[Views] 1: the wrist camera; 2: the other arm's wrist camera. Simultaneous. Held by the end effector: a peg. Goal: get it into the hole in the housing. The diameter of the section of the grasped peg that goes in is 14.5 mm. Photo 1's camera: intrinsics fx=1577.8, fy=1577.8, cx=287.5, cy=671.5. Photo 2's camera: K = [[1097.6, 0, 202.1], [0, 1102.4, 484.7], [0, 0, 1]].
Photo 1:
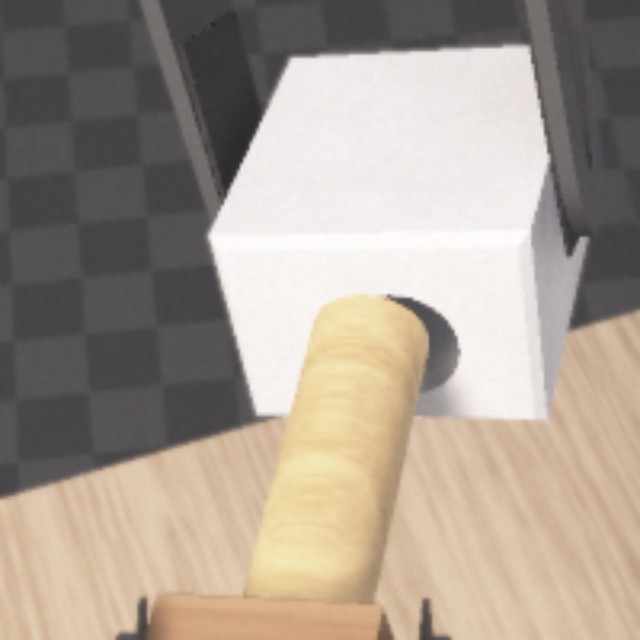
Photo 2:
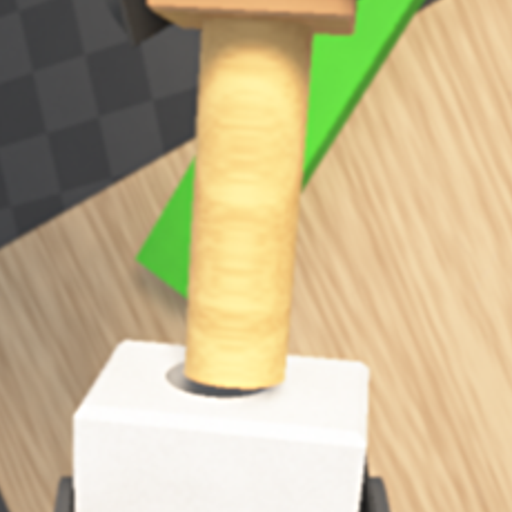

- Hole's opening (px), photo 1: [398, 346]
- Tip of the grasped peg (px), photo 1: [370, 336]
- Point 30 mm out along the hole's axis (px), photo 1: [344, 515]
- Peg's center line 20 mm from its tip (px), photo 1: [340, 465]
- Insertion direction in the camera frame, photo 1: [0.25, -0.76, 0.60]
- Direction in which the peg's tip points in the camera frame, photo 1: [0.20, -0.86, 0.47]
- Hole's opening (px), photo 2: [217, 377]
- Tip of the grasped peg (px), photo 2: [234, 375]
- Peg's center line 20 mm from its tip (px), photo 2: [244, 231]
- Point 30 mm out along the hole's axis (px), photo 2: [229, 167]
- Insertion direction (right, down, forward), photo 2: [-0.04, 0.89, 0.46]
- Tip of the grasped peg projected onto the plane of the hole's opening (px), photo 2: [234, 386]
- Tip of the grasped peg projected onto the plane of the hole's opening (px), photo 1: [373, 327]

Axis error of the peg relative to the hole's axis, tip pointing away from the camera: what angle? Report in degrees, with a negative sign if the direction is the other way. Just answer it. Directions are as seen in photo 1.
-9

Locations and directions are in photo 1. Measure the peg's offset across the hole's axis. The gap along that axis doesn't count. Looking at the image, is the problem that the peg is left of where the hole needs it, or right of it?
It's left of it.

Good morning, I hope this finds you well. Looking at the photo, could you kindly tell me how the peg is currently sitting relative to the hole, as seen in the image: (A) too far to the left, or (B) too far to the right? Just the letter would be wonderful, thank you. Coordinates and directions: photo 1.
A

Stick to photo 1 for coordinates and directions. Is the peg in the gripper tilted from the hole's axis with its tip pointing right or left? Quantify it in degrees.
4 deg left

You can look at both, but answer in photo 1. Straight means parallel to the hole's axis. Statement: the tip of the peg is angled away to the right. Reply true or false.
false

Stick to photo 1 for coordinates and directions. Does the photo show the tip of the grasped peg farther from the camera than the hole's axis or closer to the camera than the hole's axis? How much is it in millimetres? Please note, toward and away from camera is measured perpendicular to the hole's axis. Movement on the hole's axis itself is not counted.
1.6 mm closer
